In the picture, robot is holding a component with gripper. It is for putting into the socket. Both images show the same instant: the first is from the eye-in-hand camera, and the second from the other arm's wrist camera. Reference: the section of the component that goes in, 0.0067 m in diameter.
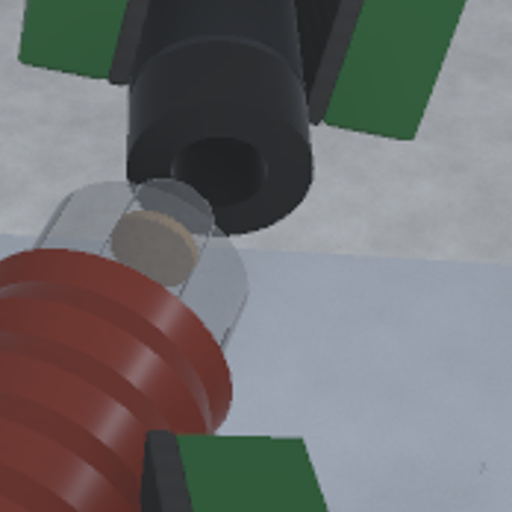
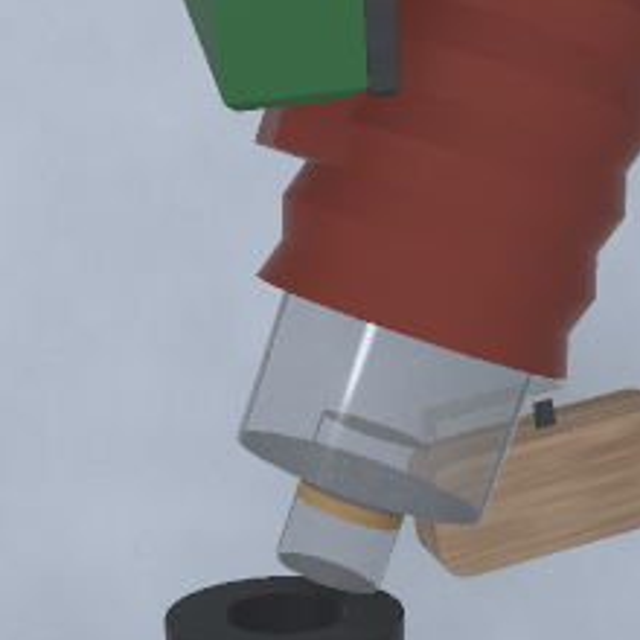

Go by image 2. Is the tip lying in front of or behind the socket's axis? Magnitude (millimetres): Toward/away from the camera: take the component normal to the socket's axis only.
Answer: Behind, 3.7 mm
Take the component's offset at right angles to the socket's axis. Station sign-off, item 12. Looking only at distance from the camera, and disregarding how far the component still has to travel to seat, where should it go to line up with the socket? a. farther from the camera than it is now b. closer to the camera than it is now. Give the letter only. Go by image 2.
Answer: b
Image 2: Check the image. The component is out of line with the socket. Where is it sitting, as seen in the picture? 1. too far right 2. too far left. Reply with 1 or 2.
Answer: 1
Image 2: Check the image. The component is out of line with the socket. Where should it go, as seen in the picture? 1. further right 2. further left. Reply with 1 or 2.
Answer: 2
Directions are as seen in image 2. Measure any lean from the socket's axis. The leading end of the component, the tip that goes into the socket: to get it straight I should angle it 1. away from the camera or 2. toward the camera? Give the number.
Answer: 1
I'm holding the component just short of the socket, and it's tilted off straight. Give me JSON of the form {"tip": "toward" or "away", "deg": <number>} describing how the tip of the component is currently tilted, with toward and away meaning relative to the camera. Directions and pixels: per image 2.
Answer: {"tip": "toward", "deg": 3}
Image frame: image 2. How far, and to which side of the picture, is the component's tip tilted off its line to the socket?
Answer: 20° to the left
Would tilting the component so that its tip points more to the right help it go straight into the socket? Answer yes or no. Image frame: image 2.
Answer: yes
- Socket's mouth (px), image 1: (219, 172)
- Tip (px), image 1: (174, 210)
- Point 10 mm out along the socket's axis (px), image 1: (223, 267)
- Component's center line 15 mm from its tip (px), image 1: (103, 344)
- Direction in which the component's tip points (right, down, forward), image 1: [0.45, -0.57, 0.69]
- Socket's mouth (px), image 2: (284, 612)
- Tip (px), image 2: (326, 572)
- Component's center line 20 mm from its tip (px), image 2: (433, 260)
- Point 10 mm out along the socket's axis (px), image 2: (279, 447)
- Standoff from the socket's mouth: 1.2 mm
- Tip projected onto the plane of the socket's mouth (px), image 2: (327, 591)
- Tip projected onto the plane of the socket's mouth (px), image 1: (174, 199)
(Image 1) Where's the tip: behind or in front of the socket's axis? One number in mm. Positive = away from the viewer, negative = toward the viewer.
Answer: 2.9
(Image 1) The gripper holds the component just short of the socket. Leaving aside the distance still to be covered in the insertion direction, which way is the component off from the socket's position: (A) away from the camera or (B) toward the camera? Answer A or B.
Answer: A
